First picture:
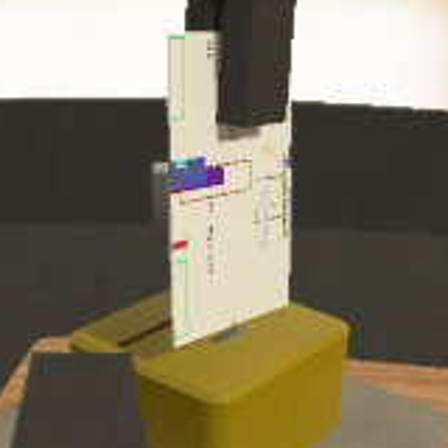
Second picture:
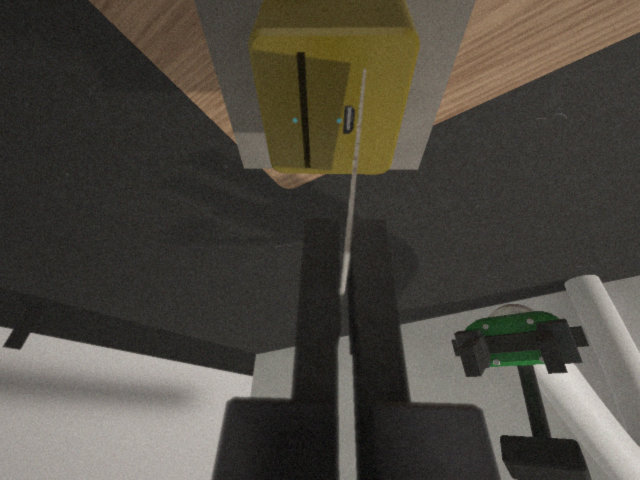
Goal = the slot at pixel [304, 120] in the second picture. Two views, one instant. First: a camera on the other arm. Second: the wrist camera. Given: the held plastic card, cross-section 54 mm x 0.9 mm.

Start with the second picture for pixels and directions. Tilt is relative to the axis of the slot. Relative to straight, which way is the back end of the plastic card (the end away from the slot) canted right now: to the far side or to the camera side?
Camera side
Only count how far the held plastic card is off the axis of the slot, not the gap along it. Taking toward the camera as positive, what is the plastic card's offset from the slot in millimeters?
-3.2 mm
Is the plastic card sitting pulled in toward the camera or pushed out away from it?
Pushed out away from the camera, 3.2 mm.
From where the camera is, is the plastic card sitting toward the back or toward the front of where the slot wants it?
back
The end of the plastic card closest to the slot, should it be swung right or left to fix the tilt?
It should be swung left.
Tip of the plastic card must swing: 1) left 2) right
1
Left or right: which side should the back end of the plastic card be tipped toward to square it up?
Right
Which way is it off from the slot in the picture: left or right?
Right
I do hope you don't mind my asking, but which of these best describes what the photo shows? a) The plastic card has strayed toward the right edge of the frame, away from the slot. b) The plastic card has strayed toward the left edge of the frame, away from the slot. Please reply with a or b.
a
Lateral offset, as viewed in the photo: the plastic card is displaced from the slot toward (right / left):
Right
